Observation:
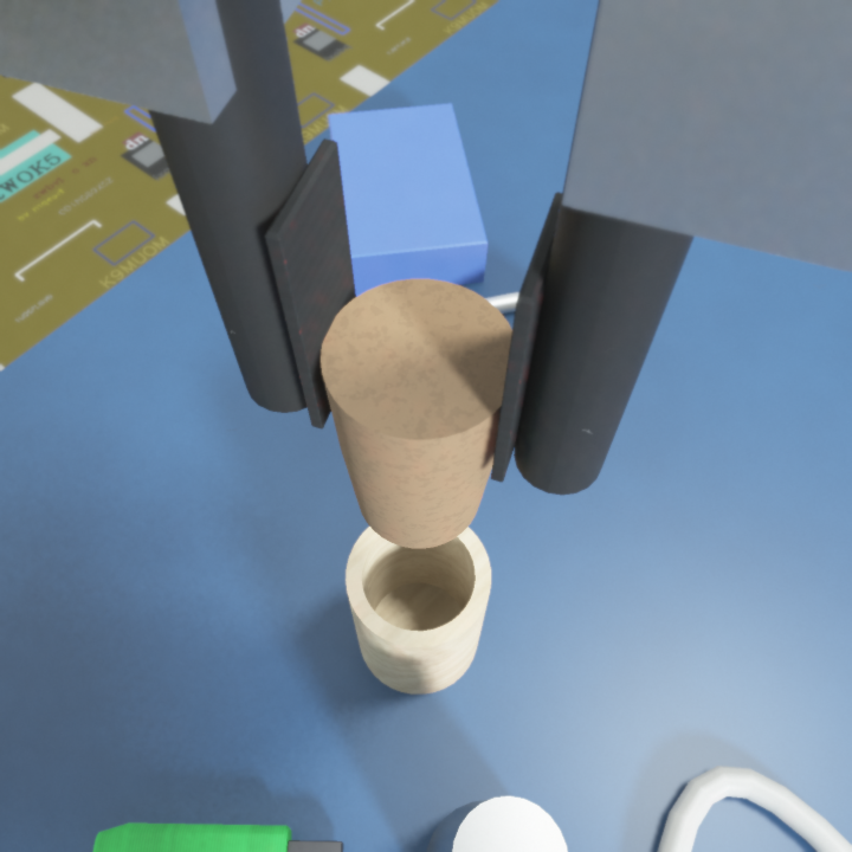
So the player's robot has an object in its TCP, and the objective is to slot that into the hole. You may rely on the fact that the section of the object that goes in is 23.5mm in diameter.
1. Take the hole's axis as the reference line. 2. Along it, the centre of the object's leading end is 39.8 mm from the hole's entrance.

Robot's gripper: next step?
It's lined up and straight, so guide it straight in.
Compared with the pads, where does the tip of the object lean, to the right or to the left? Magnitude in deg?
1 degree left
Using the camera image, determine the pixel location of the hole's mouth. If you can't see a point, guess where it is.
(418, 574)
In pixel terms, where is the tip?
(419, 490)
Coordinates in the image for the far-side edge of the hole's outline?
(418, 522)
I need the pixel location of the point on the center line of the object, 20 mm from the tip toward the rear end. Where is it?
(419, 430)
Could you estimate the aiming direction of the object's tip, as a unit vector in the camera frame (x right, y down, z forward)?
[-0.01, 0.51, 0.86]
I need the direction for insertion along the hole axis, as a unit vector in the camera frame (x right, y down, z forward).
[-0.01, 0.51, 0.86]
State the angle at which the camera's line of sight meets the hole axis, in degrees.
20
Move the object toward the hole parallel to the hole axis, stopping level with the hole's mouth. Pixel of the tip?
(418, 574)
